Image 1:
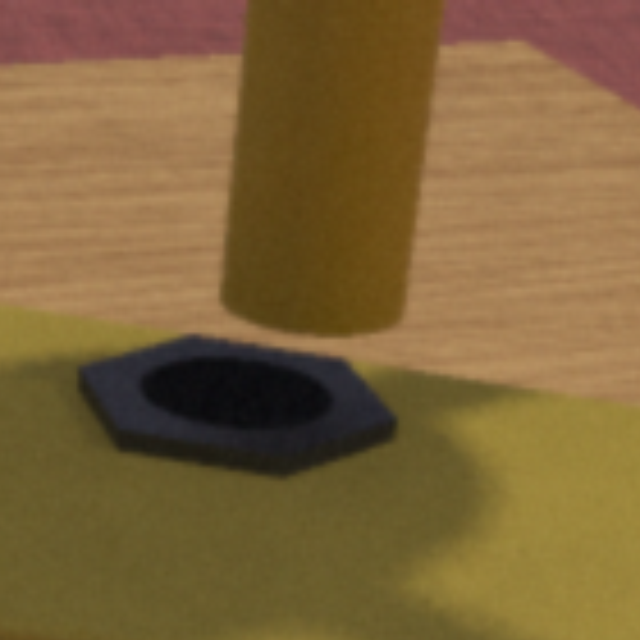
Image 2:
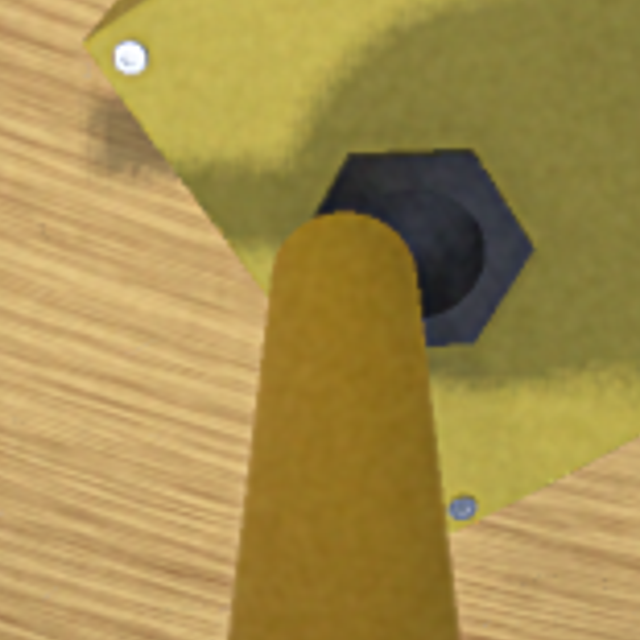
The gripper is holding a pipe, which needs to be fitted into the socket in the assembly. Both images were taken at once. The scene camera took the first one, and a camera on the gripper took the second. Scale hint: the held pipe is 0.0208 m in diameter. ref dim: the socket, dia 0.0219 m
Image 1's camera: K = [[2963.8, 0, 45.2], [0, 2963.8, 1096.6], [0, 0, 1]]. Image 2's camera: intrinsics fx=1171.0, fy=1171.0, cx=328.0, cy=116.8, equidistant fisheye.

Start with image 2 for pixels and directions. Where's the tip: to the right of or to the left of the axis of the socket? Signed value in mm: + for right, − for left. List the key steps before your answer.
Tip at (343, 279), socket at (413, 255)
Gap along the axis ≈ 8.1 mm
Pushed straight in, it lands at (343, 254)
Its miss has a component of 69.5 px left
Scale that way ≈ 6.64 px/mm
Offset = 69.5 / 6.64 = 10.5 mm
Final answer: -10.5
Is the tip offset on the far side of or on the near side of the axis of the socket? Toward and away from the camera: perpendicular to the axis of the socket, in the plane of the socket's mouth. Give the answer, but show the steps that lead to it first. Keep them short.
Image 2: tip at (343, 279), socket at (413, 255)
Image 1: tip at (311, 304), socket at (236, 392)
Let g be the gap along the axis, d the offset away from image 2's camera, and s the offset to the right in image 2
s ≈ -10.5 mm
In image 2 it looks 2.0 mm out along the axis: 0.43 g + 0.9 d + 0.06 s = 2.0
In image 1 it looks 10.2 mm out along the axis: 0.94 g + 0.23 d - 0.27 s = 10.2
Solving: g = 8.1 mm, d = -0.9 mm
Final answer: near side
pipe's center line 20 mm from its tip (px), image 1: (332, 124)
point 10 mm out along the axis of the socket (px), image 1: (244, 304)
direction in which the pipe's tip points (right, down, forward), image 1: [-0.06, 0.82, 0.56]
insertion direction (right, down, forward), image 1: [-0.06, 0.82, 0.56]
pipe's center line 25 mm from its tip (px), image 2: (344, 368)
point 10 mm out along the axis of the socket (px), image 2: (417, 286)
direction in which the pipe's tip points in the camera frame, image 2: [0.01, -0.32, 0.95]
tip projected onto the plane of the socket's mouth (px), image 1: (303, 374)
